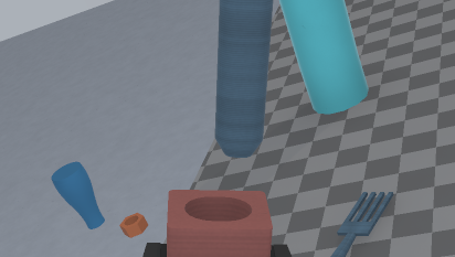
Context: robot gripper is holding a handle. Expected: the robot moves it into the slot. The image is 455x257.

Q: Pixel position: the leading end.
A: (238, 153)
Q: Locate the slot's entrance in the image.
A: (218, 208)
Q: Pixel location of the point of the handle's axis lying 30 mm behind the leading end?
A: (244, 25)
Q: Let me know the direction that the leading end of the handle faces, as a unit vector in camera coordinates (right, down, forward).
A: [-0.02, 0.84, 0.54]
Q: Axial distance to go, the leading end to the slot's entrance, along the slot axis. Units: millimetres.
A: 17 mm
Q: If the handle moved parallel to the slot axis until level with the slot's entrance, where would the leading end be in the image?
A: (234, 217)
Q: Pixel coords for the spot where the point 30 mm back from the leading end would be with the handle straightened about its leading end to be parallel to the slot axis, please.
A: (245, 23)
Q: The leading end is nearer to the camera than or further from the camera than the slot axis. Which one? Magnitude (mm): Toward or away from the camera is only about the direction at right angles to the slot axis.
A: nearer, 5 mm
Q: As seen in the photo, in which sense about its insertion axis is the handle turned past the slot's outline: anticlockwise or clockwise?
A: clockwise
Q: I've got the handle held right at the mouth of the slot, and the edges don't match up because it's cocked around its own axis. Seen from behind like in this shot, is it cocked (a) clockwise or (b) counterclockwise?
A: a
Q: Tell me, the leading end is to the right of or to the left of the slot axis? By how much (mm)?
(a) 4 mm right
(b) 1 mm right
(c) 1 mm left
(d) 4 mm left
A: a
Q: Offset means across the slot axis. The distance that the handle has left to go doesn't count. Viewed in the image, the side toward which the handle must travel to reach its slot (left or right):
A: Left
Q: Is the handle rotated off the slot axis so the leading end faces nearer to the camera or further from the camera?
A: further
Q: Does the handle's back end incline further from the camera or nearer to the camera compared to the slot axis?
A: nearer
